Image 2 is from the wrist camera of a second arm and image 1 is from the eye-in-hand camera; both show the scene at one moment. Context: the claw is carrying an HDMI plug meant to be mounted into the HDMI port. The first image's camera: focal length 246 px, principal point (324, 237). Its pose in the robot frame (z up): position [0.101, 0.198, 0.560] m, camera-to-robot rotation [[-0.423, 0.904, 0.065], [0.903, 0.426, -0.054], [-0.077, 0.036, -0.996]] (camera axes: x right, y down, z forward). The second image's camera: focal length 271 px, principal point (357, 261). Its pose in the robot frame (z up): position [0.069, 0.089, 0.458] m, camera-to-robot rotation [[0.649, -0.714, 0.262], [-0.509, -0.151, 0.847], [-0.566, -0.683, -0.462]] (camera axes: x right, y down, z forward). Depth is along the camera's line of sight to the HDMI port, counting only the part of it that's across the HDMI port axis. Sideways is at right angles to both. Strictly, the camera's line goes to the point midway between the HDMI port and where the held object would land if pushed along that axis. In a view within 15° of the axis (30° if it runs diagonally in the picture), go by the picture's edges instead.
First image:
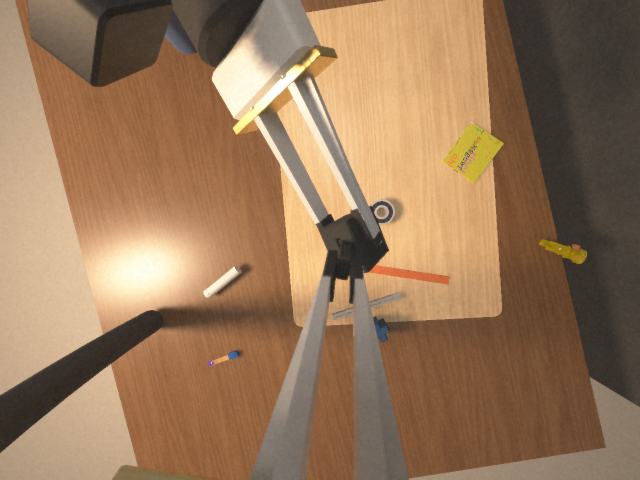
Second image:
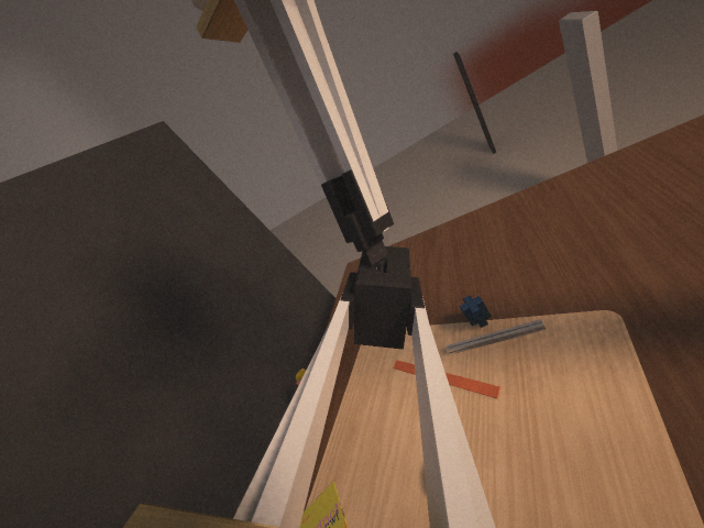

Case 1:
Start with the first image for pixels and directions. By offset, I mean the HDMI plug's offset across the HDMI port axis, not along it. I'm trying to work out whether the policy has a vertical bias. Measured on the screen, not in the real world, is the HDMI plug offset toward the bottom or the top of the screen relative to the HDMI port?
Bottom

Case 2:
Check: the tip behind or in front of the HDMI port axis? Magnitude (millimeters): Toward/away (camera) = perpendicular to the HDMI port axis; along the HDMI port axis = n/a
in front, 2.1 mm

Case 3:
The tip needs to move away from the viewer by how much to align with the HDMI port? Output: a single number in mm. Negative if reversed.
2.1

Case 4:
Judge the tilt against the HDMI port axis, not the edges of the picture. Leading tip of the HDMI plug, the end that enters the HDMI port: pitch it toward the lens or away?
Toward the lens

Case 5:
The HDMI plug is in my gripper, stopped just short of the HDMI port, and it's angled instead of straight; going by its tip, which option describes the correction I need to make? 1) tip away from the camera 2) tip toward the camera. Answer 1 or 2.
2

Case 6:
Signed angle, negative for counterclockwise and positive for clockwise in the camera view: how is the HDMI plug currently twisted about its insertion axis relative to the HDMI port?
34°

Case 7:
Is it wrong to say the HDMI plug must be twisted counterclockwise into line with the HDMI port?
No

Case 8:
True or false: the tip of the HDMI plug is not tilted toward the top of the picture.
False

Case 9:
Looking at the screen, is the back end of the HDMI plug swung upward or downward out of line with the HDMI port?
downward
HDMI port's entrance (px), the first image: (341, 247)
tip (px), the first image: (344, 249)
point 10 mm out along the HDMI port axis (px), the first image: (334, 252)
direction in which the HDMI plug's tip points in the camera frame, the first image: [0.10, -0.37, 0.92]
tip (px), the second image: (377, 260)
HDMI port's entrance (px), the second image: (382, 264)
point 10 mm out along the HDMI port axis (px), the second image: (383, 248)
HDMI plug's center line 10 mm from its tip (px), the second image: (370, 243)
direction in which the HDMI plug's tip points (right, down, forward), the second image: [0.39, 0.89, 0.25]
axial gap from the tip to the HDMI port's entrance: 1.4 mm
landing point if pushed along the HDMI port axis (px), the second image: (377, 262)
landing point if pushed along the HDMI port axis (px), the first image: (345, 248)
